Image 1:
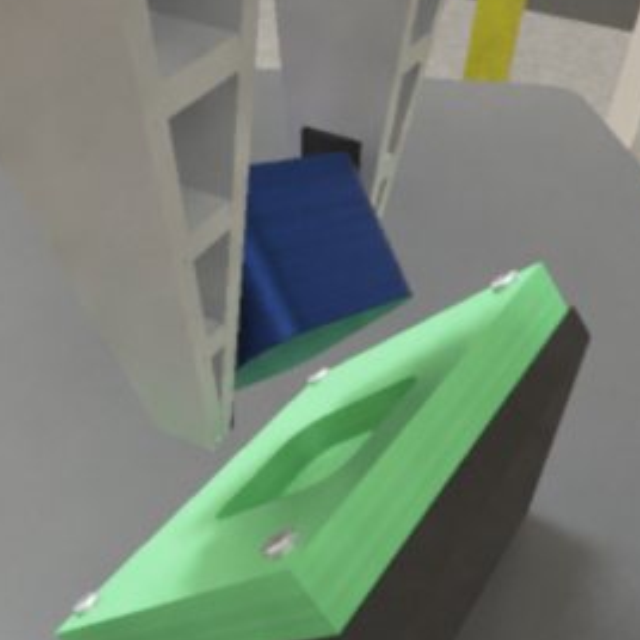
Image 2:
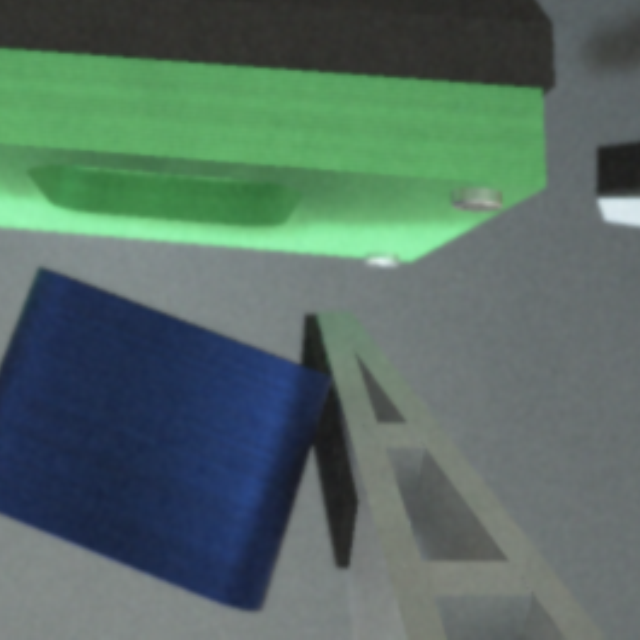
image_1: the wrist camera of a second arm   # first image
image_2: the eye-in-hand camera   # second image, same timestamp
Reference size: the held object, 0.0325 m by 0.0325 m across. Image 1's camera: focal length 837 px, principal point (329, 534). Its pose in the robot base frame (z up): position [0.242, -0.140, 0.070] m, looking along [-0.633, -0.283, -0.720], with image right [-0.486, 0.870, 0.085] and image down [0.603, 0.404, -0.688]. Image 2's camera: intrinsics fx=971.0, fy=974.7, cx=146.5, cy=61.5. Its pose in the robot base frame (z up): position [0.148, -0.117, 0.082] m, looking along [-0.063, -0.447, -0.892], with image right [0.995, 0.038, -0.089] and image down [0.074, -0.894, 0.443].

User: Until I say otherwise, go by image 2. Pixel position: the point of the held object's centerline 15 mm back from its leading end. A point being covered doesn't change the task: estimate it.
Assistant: (134, 456)
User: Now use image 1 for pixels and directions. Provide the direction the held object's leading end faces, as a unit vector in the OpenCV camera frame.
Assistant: [0.43, 0.90, 0.11]
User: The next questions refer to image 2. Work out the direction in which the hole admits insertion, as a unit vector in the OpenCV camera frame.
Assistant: [0.09, -0.95, 0.31]
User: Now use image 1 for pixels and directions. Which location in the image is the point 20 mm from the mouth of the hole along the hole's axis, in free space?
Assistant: (245, 348)
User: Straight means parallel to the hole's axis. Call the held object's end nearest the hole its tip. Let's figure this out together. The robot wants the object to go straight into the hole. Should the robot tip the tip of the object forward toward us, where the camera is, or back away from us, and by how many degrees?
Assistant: Back away from us, 12 degrees.
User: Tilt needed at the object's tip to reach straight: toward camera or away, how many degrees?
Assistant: Away, 12°
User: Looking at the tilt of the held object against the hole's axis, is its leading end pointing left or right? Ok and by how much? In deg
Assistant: Left, 9 degrees
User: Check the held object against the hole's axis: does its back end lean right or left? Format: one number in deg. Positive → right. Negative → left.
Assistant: 9
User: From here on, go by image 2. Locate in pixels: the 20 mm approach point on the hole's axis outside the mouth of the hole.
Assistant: (151, 360)
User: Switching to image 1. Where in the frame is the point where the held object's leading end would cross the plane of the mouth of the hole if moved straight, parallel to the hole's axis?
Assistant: (349, 439)
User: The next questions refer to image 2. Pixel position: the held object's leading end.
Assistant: (180, 323)
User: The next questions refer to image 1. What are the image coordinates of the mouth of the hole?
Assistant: (314, 447)
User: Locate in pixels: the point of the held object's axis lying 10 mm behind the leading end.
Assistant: (262, 294)
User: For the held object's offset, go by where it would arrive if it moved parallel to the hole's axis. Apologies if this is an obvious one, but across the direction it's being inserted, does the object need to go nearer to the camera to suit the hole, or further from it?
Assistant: further
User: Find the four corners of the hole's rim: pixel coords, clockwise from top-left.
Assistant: (301, 426), (429, 366), (333, 477), (202, 527)
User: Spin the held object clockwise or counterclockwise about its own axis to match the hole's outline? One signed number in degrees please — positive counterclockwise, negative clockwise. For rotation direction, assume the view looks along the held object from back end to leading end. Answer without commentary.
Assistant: 2
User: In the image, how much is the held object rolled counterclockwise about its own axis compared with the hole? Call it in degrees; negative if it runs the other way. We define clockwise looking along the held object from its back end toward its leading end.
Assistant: -2
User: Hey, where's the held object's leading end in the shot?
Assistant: (291, 355)
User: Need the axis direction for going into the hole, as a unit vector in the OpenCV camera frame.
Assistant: [0.56, 0.77, 0.30]
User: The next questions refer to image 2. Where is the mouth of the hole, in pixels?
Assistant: (165, 199)
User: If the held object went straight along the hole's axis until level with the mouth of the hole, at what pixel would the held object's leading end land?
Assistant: (190, 185)
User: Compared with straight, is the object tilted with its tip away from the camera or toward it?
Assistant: It's tilted with its tip toward the camera.
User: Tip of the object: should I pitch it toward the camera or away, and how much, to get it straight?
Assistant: Away, 2°
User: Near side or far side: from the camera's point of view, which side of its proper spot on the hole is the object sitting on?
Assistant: Near side
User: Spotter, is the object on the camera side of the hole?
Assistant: Yes
